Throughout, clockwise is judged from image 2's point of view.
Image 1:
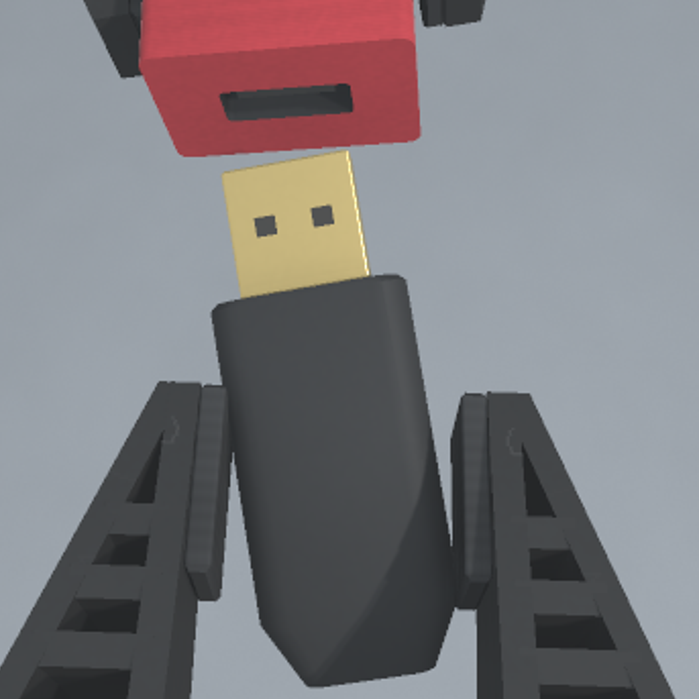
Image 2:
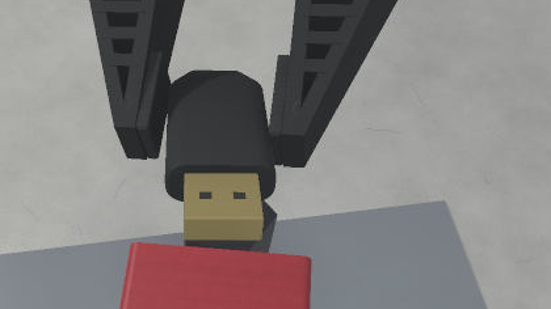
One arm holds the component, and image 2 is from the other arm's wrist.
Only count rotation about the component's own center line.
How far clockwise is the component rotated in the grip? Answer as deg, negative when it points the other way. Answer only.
4.4
